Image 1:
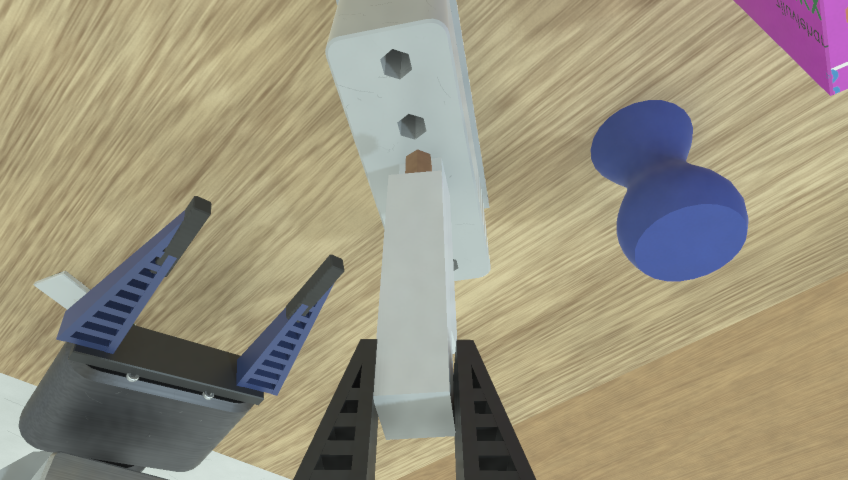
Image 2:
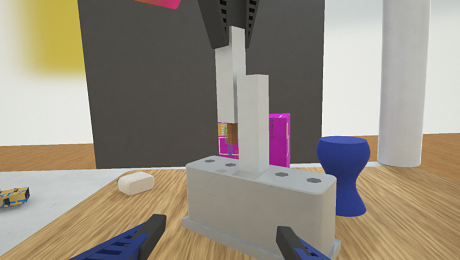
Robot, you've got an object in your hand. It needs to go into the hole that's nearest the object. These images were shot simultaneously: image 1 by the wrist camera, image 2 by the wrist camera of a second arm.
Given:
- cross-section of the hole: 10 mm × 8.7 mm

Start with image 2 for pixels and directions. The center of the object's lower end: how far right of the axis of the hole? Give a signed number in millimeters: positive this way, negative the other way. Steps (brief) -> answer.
Tip at (232, 143), hole at (230, 164)
Gap along the axis ≈ 16.9 mm
Pushed straight in, it lands at (233, 164)
Its miss has a component of 3.1 px right
Scale that way ≈ 1.26 px/mm
Offset = 3.1 / 1.26 = 2.5 mm
Answer: 2.5

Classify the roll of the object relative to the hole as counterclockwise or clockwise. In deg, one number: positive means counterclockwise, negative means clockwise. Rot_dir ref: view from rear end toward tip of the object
-5
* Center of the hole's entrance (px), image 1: (411, 126)
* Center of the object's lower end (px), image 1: (418, 160)
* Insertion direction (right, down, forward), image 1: [-0.01, -0.69, 0.72]
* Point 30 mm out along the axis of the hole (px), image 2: (229, 127)
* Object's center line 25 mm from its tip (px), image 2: (232, 111)
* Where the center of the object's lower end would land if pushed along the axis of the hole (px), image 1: (419, 129)
